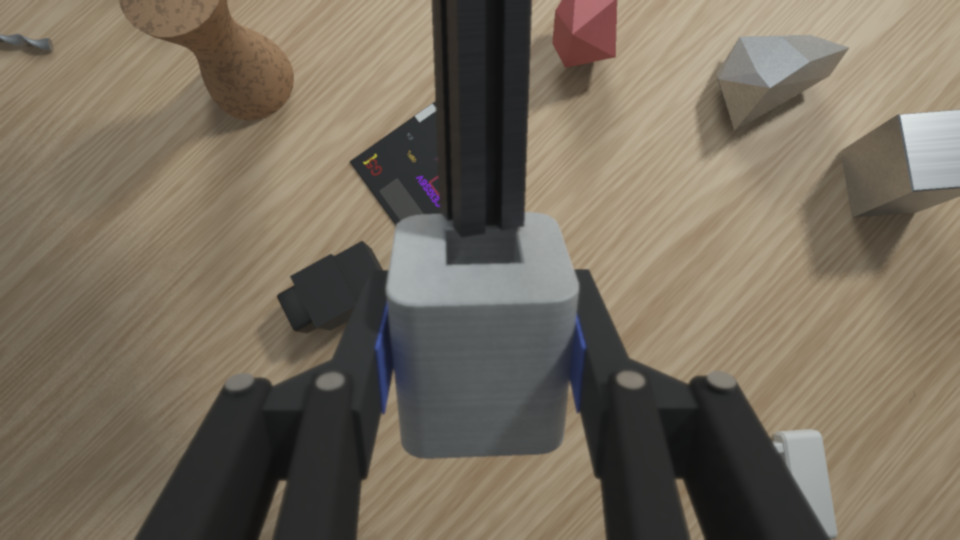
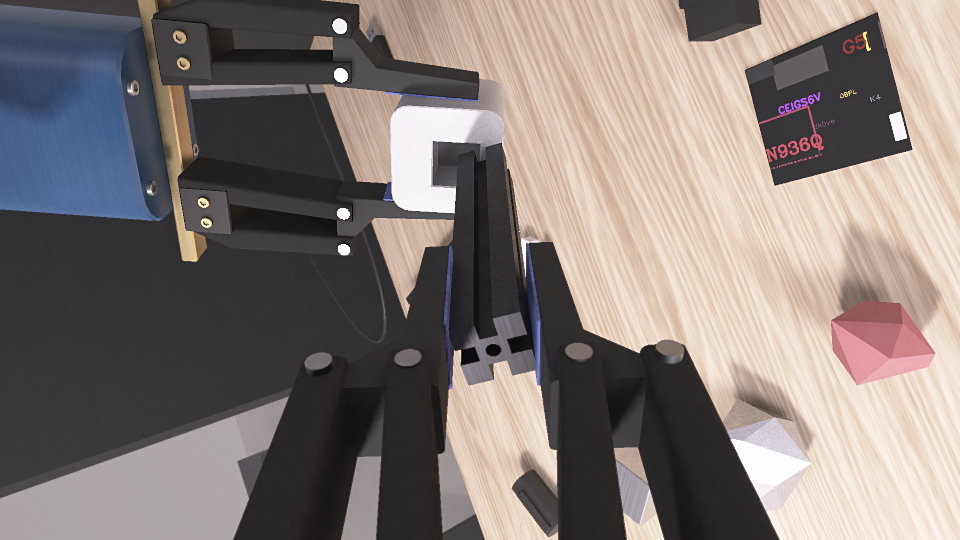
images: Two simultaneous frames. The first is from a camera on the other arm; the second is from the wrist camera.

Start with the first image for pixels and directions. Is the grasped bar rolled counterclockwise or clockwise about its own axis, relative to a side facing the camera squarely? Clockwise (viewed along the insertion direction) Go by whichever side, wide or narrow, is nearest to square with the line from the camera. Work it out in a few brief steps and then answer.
Across its leading end, its midline runs from [450, 224] to [510, 213]
Square to the camera, that would run from [448, 219] to [513, 218]
So it's rolled about 22° counterclockwise
=> counterclockwise

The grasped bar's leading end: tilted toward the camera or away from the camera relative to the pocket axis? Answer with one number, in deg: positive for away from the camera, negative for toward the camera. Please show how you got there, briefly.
Leading end at [481, 219]
30 mm back along its center line: [480, 86]
If it were straight, that would be at [480, 87]
The difference has a component of 1.6 px away from the camera
At about 1.32 px/mm, that's 1.6 / 1.32 = 1.2 mm
Its rear end leans asin(1.2 / 30) = 2° that way, so its leading end points toward the camera
=> -2

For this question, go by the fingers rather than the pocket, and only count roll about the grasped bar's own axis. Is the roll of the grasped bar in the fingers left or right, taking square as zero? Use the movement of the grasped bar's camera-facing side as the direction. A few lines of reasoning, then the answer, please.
Across its leading end, its midline runs from [450, 224] to [510, 213]
Square in the fingers, that would run from [448, 221] to [513, 217]
So it's rolled about 14° right
=> right

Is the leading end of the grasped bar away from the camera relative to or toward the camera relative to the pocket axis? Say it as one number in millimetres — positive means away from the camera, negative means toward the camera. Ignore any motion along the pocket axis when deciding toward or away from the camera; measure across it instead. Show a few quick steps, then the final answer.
The first image: leading end at [481, 219], pocket at [482, 244]
The second image: leading end at [486, 169], pocket at [455, 165]
Let g be the gap along the axis, d the offset away from the first image's camera, and s the offset to the right in the first image
s ≈ -0.2 mm
In the first image it looks 5.8 mm out along the axis: 0.87 g + 0.49 d = 5.8
In the second image it looks 10.3 mm across the axis (right is positive): 1.0 d + 0.09 s = 10.3
Solving: g = 0.9 mm, d = 10.3 mm
=> 10.3

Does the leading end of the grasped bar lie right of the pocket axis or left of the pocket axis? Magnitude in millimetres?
0.2 mm left

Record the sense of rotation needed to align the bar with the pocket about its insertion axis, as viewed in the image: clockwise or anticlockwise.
clockwise

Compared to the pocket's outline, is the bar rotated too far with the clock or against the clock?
against
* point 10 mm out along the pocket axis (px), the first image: [482, 202]
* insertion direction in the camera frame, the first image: [0.00, 0.85, 0.52]
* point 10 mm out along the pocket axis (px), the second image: [453, 176]
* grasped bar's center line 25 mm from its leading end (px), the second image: [487, 199]
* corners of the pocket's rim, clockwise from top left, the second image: [432, 141], [480, 144], [478, 188], [432, 185]
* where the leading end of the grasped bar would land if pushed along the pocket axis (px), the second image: [486, 168]
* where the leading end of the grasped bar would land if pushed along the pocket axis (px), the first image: [481, 222]
